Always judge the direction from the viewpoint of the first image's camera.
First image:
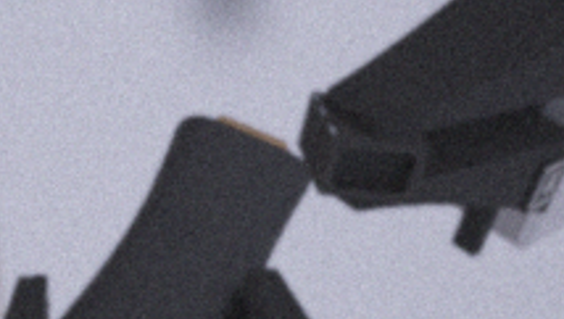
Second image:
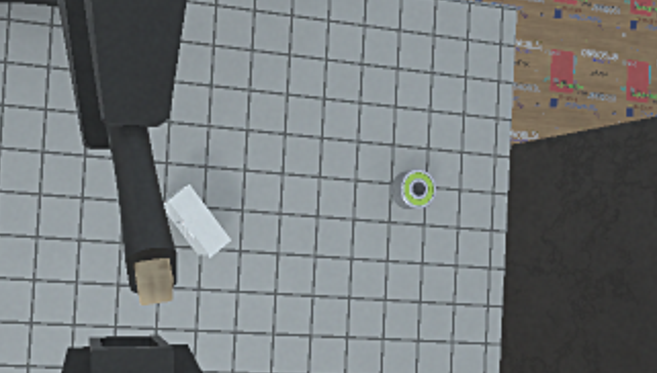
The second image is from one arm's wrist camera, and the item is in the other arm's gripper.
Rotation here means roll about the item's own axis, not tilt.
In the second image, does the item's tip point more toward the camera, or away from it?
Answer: toward
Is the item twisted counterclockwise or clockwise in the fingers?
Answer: clockwise
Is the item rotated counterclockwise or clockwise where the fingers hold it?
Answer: clockwise
